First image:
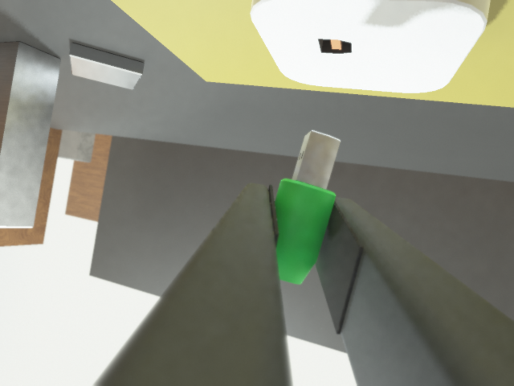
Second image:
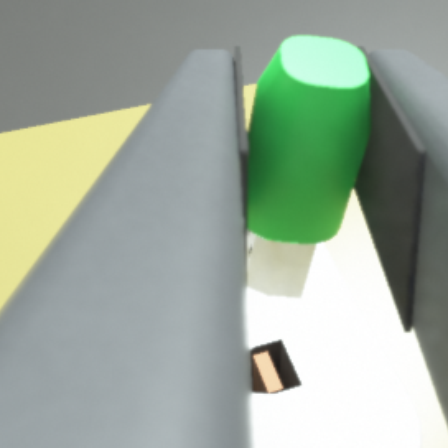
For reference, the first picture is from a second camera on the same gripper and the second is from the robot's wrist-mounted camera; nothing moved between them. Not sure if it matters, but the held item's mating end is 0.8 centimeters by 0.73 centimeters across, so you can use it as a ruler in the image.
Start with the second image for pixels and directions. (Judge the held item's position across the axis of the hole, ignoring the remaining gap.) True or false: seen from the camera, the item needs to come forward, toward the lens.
False

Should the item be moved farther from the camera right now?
Yes

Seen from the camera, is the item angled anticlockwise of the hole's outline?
No

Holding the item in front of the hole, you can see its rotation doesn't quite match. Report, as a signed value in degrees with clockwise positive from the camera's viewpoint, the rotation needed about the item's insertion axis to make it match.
-18 degrees

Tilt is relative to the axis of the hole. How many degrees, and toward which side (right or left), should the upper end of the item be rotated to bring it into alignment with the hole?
8° to the left

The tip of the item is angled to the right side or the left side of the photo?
It is angled to the left side.
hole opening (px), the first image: (335, 46)
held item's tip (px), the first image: (322, 137)
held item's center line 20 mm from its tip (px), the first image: (298, 219)
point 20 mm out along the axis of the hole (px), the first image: (321, 130)
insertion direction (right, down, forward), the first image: [0.16, -0.99, 0.01]
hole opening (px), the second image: (268, 368)
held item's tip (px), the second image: (271, 272)
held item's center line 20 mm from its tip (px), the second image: (299, 158)
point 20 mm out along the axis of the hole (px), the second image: (272, 276)
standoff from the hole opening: 21.7 mm
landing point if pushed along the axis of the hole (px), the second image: (266, 373)
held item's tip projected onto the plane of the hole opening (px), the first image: (337, 45)
